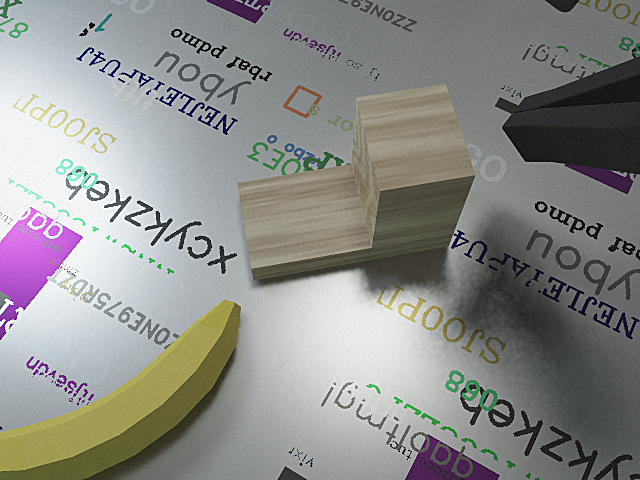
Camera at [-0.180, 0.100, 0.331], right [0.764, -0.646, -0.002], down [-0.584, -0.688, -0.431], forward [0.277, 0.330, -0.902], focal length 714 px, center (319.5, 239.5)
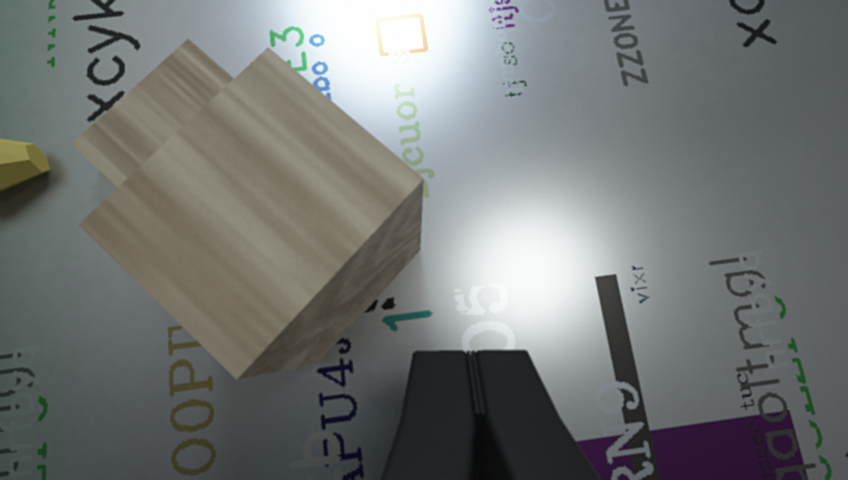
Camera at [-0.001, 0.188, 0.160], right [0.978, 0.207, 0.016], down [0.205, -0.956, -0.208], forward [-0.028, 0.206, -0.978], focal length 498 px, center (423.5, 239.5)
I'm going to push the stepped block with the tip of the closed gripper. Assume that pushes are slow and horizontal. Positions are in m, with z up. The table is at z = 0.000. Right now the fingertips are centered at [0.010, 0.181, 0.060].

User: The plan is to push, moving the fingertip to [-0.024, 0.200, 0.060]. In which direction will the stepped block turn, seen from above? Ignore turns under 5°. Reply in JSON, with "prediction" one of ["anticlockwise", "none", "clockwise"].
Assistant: {"prediction": "none"}

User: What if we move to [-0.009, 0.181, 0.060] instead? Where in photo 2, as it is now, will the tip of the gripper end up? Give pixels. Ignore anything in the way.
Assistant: [370, 372]

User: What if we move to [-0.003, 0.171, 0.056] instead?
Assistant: [389, 430]

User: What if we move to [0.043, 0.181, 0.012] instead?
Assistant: [560, 401]

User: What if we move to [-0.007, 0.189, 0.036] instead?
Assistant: [395, 337]

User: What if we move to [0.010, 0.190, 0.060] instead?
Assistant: [476, 348]

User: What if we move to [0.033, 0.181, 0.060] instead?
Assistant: [582, 418]
